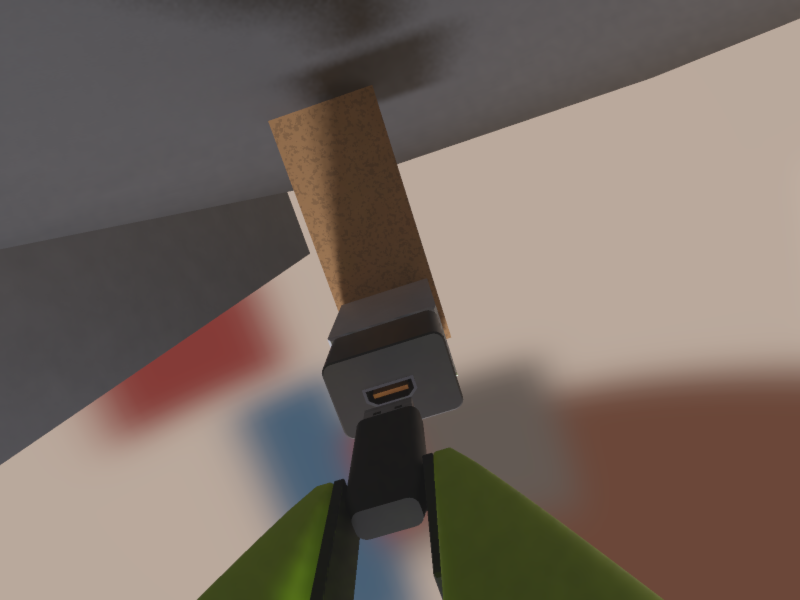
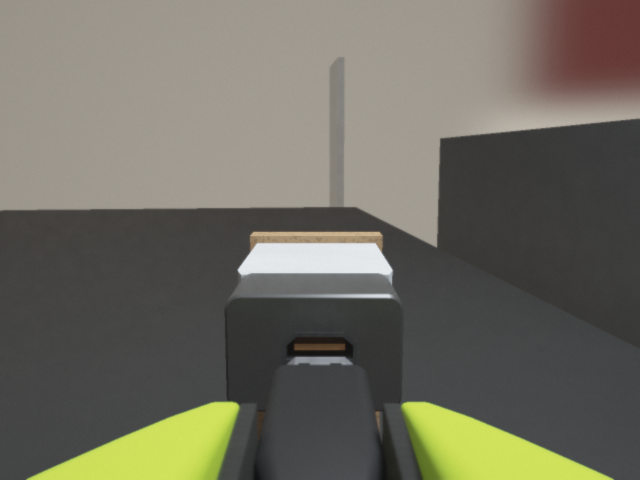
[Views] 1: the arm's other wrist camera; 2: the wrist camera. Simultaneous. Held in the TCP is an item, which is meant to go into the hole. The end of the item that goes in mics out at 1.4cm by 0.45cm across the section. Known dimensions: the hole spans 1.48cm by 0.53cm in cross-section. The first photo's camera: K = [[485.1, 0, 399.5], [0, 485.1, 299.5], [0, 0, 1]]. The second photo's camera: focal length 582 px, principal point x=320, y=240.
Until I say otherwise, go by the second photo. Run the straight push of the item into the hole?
Yes. It's lined up and straight, so push it straight in.
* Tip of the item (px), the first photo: x=390, y=410
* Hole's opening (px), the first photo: x=390, y=392
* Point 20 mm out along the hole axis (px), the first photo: x=390, y=424
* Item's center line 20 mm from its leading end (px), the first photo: x=389, y=447
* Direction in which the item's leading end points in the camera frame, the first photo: [-0.01, -0.24, 0.97]
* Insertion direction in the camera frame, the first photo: [-0.01, -0.24, 0.97]
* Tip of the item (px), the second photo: x=320, y=367
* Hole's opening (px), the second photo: x=319, y=348
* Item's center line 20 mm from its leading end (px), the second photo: x=320, y=411
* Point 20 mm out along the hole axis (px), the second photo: x=319, y=383
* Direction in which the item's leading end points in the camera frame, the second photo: [0.00, -0.15, 0.99]
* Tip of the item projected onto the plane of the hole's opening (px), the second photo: x=320, y=348
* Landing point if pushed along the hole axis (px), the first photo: x=390, y=392
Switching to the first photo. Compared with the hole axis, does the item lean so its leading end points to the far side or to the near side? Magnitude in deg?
0°
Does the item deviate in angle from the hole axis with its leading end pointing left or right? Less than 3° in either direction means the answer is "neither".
neither
